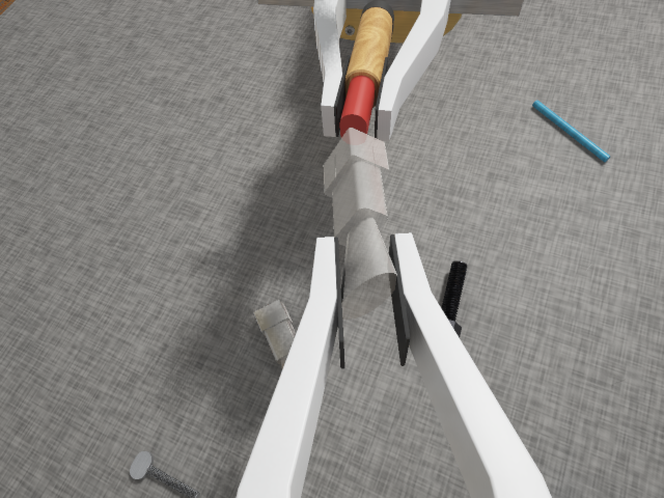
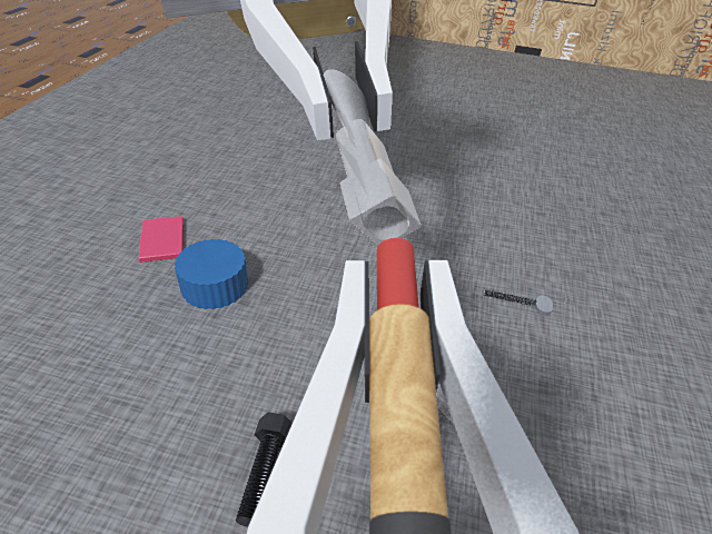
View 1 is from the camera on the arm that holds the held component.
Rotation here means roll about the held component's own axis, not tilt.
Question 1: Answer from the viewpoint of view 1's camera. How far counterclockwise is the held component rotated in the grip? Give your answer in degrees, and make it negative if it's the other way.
-30.8
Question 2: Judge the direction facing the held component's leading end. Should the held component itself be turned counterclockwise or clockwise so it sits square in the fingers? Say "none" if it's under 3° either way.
clockwise
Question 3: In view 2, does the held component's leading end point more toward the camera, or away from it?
toward
